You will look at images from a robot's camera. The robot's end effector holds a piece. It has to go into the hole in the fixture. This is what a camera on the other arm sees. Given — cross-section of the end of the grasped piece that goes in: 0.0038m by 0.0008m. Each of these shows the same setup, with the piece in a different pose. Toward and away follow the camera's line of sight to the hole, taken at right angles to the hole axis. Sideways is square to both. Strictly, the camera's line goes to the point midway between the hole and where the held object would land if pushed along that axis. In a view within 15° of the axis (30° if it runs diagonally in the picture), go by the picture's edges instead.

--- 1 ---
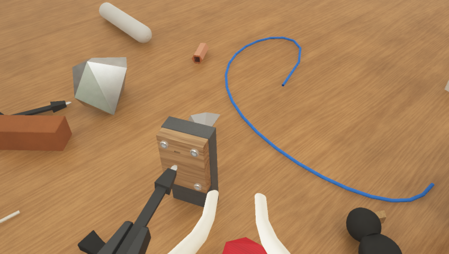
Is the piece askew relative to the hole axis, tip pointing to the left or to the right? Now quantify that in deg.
Left, 2°
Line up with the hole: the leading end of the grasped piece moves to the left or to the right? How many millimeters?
Left, 3.8 mm

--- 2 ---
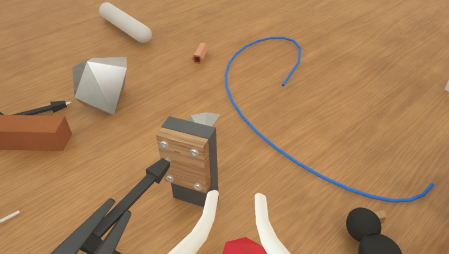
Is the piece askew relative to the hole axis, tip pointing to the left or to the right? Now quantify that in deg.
Right, 9°
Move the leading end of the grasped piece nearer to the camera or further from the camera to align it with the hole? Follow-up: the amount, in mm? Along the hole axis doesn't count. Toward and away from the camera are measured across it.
Nearer, 2.5 mm
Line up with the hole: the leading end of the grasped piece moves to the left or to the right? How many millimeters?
Right, 1.2 mm

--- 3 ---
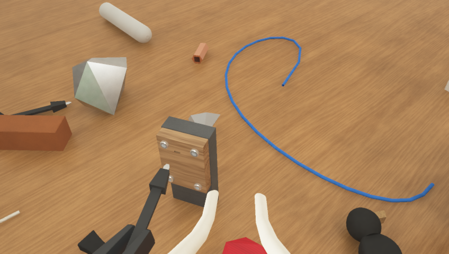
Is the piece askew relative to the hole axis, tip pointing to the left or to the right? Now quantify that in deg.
Left, 10°
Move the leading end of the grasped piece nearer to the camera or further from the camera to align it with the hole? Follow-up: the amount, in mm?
Nearer, 1.2 mm
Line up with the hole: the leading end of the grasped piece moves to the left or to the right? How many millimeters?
Right, 0.6 mm

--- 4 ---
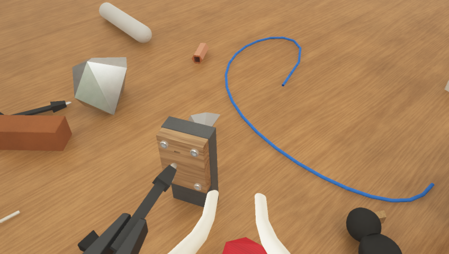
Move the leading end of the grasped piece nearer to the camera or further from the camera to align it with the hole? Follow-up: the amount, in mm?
Further, 1.6 mm
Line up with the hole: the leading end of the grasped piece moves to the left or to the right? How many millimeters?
Left, 3.0 mm

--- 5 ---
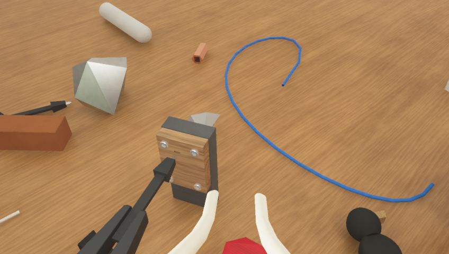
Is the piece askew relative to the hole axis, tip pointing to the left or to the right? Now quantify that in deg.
0°
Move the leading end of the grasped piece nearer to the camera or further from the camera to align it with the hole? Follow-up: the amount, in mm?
0.0 mm
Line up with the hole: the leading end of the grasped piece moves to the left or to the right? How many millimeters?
0.0 mm

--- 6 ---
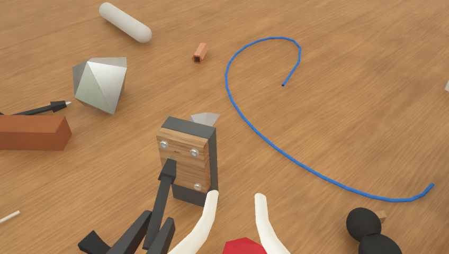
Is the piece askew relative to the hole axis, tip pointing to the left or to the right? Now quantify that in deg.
Left, 14°
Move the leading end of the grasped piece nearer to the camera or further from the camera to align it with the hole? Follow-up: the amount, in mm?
Nearer, 1.2 mm
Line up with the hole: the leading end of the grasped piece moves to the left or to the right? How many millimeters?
Right, 1.1 mm

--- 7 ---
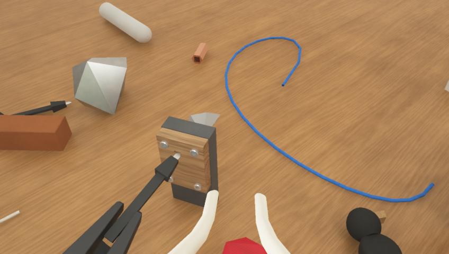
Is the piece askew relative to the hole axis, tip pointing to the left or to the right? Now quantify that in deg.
Right, 5°
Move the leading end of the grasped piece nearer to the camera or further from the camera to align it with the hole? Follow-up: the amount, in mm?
Further, 2.4 mm
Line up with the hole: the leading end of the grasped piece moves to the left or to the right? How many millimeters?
Left, 1.6 mm

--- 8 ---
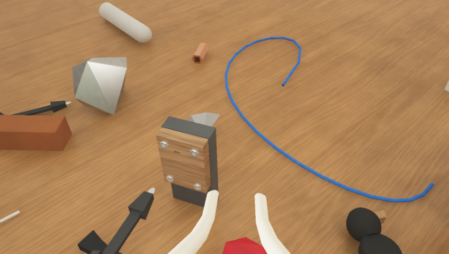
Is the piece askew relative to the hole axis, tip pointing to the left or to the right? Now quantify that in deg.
0°
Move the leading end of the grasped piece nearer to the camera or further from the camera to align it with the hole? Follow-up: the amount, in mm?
Nearer, 1.7 mm
